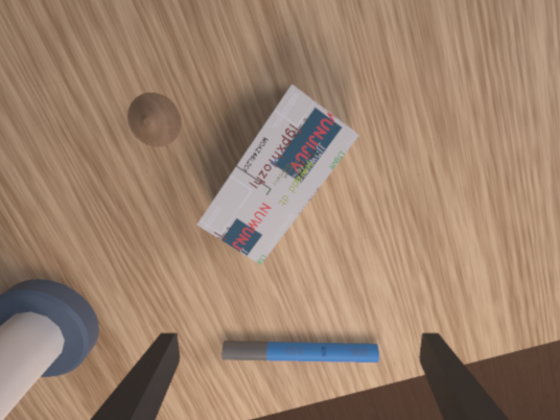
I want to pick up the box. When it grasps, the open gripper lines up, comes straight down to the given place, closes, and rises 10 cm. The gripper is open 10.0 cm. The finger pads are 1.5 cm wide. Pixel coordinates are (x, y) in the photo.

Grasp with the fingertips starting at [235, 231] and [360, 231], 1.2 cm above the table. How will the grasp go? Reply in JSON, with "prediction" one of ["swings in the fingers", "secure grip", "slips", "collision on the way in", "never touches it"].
{"prediction": "collision on the way in"}
